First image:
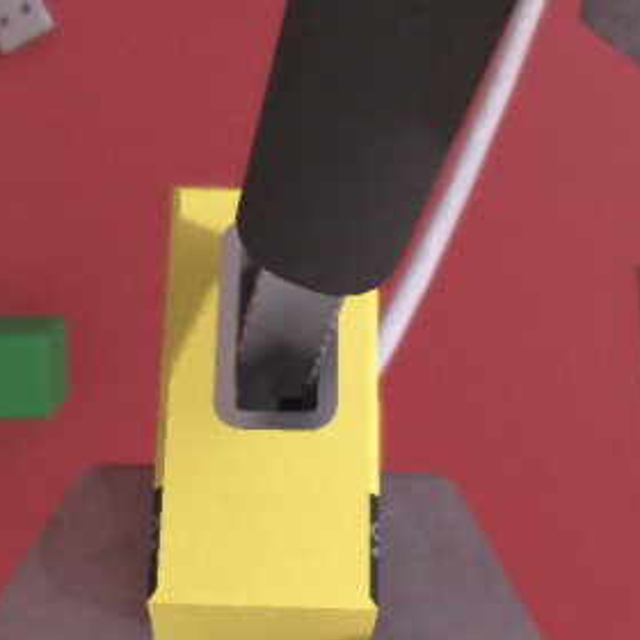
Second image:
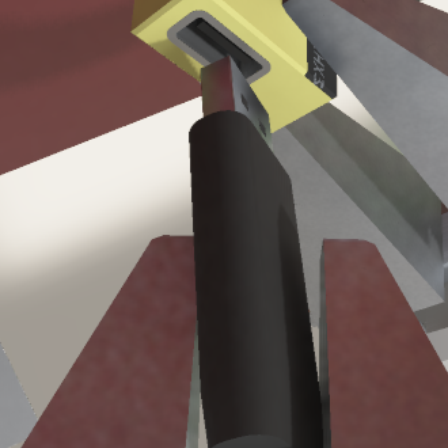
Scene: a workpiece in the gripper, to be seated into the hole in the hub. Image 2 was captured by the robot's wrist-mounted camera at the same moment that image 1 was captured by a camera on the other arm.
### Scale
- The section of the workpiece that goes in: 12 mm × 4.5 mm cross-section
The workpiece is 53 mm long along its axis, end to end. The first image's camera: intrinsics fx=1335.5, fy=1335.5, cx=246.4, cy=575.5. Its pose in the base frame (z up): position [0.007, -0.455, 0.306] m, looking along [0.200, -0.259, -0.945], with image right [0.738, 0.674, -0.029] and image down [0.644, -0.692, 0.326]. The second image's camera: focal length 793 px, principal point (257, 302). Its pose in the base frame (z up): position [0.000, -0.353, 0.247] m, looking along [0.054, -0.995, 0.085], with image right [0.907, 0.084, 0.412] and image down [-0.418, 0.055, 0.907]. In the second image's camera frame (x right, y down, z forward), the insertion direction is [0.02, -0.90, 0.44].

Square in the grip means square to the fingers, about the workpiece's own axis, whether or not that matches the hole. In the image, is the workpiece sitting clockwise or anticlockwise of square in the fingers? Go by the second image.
anticlockwise
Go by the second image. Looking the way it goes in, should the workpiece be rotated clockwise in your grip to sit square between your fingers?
Yes
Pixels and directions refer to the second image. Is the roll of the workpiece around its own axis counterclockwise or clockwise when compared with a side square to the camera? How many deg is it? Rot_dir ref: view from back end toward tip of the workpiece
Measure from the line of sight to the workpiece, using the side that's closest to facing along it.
counterclockwise, 23°
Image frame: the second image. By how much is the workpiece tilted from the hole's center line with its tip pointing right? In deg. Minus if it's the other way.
-5
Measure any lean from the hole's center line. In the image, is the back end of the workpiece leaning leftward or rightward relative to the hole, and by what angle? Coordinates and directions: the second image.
Rightward, 5°
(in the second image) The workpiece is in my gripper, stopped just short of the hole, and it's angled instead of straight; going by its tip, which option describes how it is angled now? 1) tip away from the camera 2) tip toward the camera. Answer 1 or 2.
1
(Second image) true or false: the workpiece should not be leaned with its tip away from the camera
true
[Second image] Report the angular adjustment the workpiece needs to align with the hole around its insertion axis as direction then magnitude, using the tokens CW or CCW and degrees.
CCW 17
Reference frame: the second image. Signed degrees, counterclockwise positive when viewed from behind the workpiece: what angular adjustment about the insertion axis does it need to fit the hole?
+17
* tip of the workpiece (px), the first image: (303, 289)
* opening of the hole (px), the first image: (277, 321)
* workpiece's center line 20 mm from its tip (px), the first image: (394, 26)
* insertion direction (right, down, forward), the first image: [0.00, 0.36, 0.93]
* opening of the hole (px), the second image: (220, 51)
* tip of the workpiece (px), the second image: (235, 91)
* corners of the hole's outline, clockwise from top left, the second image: (173, 34), (199, 15), (264, 67), (238, 83)
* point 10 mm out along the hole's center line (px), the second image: (216, 108)
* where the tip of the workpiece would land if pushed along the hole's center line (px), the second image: (237, 54)
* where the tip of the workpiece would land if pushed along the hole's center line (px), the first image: (299, 349)
